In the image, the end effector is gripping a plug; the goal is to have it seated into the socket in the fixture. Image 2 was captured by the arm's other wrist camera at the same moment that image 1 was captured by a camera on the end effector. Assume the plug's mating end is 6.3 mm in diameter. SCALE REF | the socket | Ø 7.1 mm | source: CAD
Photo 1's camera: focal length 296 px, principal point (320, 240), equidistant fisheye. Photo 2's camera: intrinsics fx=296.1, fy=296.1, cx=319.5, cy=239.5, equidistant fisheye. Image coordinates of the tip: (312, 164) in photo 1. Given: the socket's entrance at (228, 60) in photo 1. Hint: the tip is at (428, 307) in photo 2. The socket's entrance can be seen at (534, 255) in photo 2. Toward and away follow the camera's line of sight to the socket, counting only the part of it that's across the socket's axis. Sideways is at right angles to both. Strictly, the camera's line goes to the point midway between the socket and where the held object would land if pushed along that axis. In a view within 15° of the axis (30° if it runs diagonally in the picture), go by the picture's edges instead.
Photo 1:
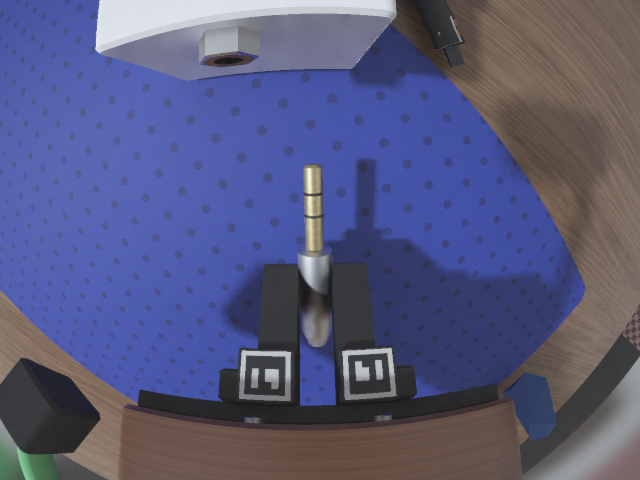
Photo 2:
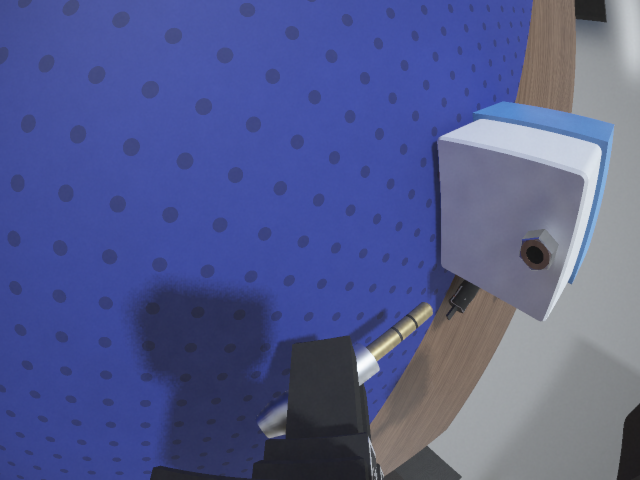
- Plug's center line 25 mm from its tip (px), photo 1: (314, 236)
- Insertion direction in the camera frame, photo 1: [-0.02, -0.93, -0.36]
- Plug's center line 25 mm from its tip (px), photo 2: (378, 348)
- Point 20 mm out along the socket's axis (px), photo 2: (510, 288)
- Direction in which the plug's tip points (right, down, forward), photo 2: [0.81, -0.47, 0.35]
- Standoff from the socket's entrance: 29.3 mm
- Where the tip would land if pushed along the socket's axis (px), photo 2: (471, 266)
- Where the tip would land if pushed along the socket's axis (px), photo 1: (310, 74)
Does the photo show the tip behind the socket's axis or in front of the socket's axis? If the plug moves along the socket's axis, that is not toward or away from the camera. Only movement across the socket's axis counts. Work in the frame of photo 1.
Behind
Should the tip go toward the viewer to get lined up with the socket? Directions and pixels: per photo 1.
Yes
